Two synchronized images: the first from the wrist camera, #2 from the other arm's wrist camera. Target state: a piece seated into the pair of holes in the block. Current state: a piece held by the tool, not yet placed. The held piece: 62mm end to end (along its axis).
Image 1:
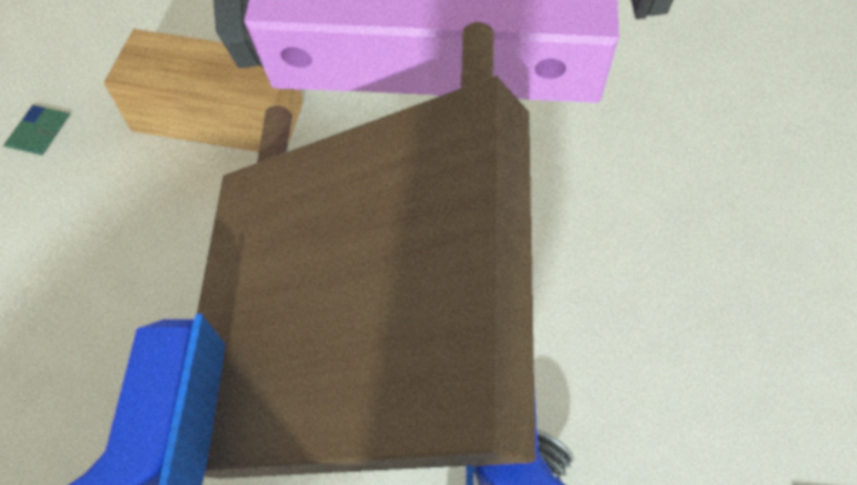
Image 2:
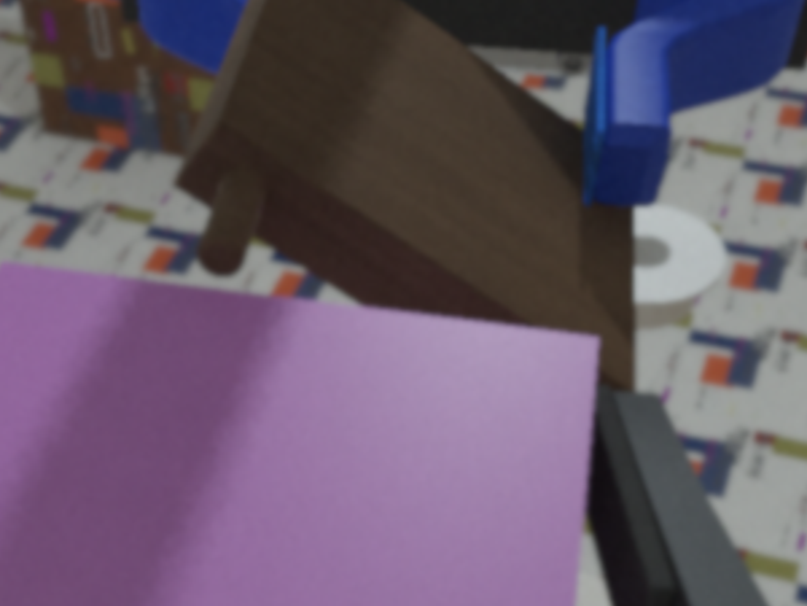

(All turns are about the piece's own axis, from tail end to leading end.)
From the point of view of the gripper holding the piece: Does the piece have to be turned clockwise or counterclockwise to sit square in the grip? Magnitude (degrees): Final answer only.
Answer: Clockwise, 32°

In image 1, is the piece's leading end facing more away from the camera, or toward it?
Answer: Away

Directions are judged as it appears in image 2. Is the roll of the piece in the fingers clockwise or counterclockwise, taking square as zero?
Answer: Clockwise

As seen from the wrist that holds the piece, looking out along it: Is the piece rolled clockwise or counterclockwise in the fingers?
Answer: Counterclockwise

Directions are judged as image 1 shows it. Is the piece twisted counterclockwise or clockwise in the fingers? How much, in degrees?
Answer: Counterclockwise, 32°
